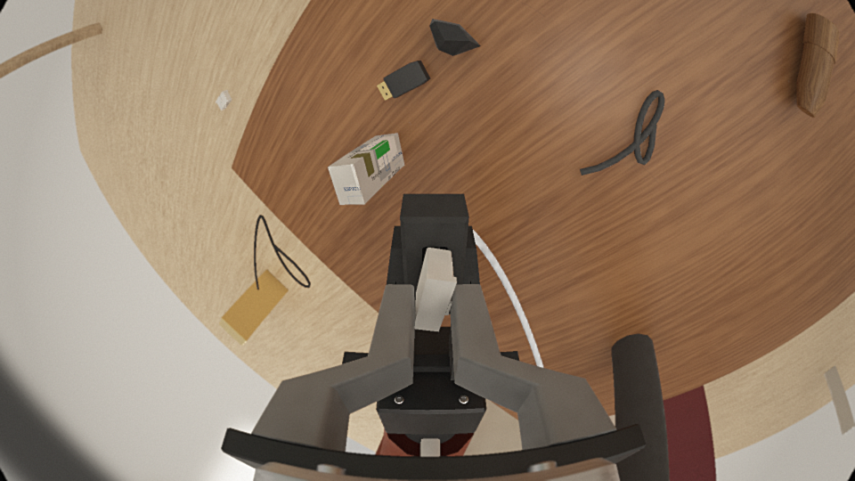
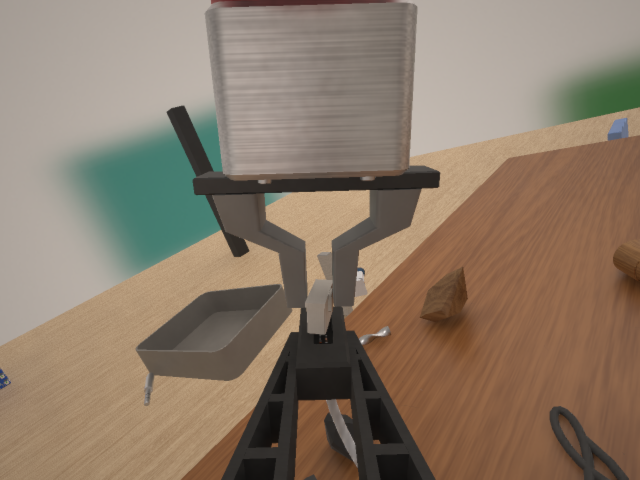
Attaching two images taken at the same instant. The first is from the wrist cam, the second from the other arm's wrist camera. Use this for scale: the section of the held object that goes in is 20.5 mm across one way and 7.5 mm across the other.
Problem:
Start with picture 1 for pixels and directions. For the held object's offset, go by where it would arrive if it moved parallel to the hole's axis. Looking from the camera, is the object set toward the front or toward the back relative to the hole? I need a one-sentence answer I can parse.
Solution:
It is set toward the front.
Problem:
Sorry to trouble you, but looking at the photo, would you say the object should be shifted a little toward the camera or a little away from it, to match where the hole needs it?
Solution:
away
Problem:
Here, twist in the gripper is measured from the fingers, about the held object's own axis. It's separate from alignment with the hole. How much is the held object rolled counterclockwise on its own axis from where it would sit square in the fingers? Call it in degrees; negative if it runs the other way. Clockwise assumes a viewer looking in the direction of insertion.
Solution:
-11
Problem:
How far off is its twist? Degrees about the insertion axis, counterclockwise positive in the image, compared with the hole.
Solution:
-11
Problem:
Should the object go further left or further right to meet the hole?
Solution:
right
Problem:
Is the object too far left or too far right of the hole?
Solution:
left
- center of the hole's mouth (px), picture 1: [434, 272]
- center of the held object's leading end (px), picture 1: [432, 273]
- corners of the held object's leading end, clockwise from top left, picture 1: [427, 246], [451, 250], [437, 296], [415, 293]
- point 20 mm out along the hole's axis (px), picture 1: [436, 319]
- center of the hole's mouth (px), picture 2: [323, 329]
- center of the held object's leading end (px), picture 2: [320, 320]
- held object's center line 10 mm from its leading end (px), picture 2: [320, 300]
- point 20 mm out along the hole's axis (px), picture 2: [321, 286]
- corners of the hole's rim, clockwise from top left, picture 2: [313, 316], [331, 316], [333, 343], [313, 344]
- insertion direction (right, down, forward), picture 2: [0.03, 0.95, 0.31]
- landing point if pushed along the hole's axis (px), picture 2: [321, 326]
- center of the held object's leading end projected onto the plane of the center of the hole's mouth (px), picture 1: [432, 267]
